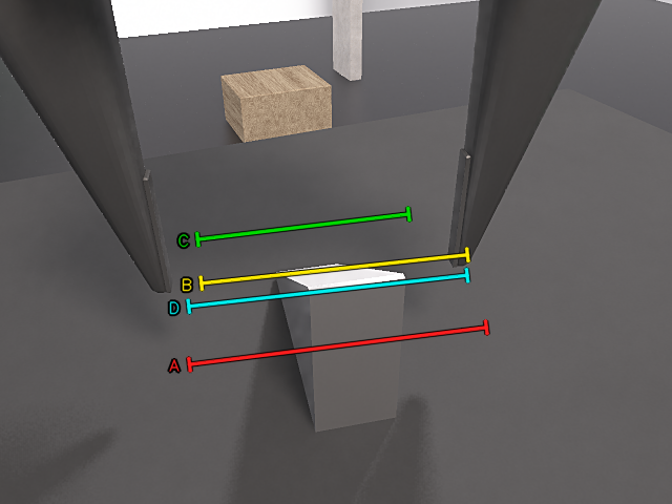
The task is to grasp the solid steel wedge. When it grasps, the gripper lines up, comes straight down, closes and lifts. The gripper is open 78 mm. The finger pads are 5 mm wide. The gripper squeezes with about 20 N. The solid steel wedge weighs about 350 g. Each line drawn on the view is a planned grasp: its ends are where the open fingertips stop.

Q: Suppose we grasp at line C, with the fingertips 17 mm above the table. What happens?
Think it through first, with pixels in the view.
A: Open fingertips: (197, 239) and (408, 214)
Way in: clear.
Between the pads: nothing. They close 26 mm to the side of it.
Answer: The fingers miss it, and close on air.
